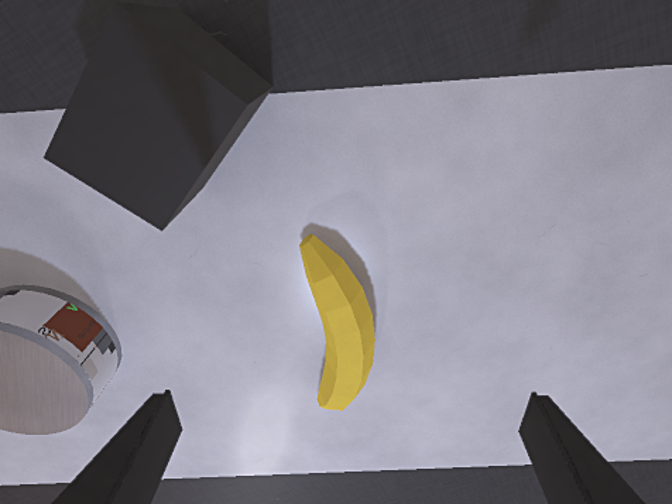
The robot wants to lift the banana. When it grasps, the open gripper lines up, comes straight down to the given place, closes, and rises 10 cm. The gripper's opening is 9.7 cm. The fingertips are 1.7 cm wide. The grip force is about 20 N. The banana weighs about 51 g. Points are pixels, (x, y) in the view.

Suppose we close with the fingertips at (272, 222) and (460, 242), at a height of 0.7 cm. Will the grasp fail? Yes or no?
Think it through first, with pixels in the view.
Way in: clear.
The fingers overlap it by 0.2 cm from their tips.
They only catch its edge, so the first finger pushes it aside.
Answer: Yes
